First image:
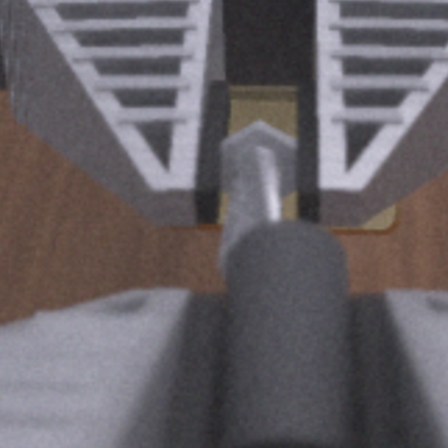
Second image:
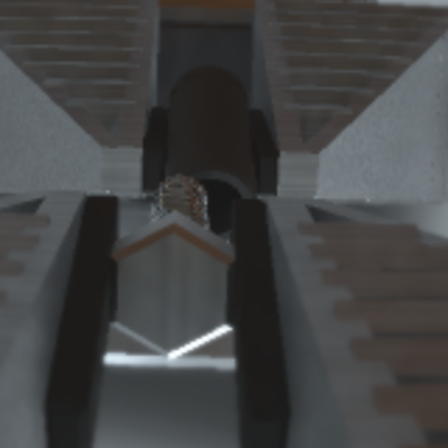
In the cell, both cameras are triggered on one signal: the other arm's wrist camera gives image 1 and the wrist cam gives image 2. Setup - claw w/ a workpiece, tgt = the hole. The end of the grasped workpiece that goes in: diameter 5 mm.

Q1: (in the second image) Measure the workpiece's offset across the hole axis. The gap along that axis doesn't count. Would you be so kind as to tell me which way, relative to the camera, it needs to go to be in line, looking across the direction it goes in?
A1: Away from the camera

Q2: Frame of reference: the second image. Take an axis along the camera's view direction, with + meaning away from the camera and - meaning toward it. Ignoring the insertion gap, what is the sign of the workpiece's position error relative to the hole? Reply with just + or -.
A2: -

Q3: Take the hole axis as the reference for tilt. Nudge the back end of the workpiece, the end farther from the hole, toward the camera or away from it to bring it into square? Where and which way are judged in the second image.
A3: Away from it

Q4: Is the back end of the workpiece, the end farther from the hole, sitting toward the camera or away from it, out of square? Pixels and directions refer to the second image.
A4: Toward the camera

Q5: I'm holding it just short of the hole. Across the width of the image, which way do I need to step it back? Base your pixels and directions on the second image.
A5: To the right.

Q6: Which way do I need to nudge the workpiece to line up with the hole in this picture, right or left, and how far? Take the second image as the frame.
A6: Right, 2.8 mm
